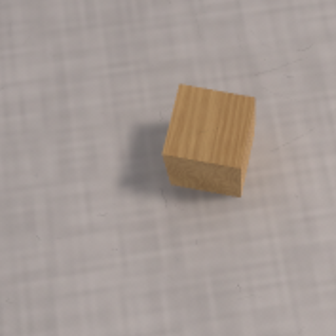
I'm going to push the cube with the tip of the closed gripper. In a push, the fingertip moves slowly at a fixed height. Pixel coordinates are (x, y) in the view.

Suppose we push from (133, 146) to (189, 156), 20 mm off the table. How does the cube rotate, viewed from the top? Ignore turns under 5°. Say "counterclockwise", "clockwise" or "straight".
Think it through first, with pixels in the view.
In the view, it goes mostly right.
The center of mass is at (211, 142).
The push's line passes below the center of mass.
Pushing right, below the center of mass, turns it counterclockwise.
Answer: counterclockwise
